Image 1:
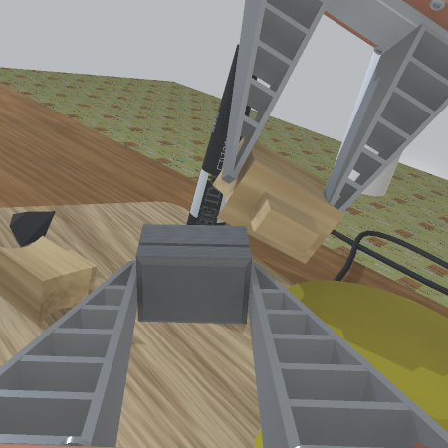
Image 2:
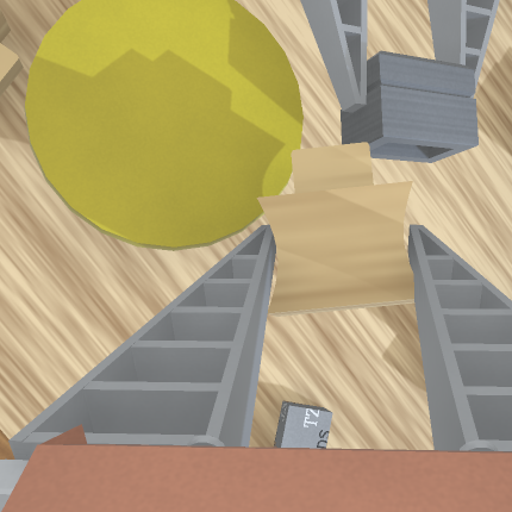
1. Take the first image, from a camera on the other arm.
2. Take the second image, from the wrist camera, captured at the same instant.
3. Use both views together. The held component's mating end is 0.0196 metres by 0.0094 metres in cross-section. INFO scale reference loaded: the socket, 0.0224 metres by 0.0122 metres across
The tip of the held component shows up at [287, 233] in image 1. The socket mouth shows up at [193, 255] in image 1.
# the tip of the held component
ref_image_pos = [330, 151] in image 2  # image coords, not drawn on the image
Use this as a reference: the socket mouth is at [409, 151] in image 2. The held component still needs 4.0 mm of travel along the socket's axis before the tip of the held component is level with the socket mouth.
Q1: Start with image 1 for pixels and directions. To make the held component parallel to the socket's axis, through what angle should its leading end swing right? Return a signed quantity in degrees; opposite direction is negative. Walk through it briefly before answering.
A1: Leading end at [287, 233]
30 mm back along its center line: [273, 194]
If it were straight, that would be at [275, 199]
The difference has a component of 1.9 px left
At about 2.78 px/mm, that's 1.9 / 2.78 = 0.7 mm
Its rear end leans asin(0.7 / 30) = 1° that way, so its leading end points right
Answer: -1

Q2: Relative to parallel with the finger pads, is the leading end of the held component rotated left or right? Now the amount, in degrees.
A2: 6° right

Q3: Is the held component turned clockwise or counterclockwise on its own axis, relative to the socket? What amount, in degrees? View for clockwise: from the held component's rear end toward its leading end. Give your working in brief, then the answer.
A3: Across its leading end, its midline runs from [278, 244] to [295, 222]
Matched to the socket, that would run from [285, 245] to [288, 220]
So it's rolled about 29° counterclockwise
Answer: 29° counterclockwise

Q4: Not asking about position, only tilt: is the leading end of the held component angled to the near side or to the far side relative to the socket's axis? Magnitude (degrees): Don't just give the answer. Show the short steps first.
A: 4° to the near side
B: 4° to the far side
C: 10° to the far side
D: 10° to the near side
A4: Leading end at [287, 233]
30 mm back along its center line: [273, 194]
If it were straight, that would be at [275, 199]
The difference has a component of 5.0 px to the near side
At about 2.55 px/mm, that's 5.0 / 2.55 = 2.0 mm
Its rear end leans asin(2.0 / 30) = 4° that way, so its leading end points to the far side
Answer: B

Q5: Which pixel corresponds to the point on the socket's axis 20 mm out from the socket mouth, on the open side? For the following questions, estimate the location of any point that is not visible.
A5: [194, 230]

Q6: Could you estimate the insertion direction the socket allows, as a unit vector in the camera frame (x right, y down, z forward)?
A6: [-0.05, 0.49, -0.87]

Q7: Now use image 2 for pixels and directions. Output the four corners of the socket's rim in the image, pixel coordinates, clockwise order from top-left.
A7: [365, 153], [388, 142], [454, 148], [428, 158]

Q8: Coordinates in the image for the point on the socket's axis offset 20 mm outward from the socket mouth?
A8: [413, 220]

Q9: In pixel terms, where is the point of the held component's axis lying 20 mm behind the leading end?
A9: [338, 227]

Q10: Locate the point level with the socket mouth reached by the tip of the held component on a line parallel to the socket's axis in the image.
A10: [329, 135]

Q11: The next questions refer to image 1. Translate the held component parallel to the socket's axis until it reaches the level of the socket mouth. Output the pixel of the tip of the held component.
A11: [288, 238]

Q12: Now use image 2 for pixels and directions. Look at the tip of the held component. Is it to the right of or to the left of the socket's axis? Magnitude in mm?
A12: 21.4 mm left

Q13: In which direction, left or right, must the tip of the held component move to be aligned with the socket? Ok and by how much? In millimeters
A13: 21.4 mm right
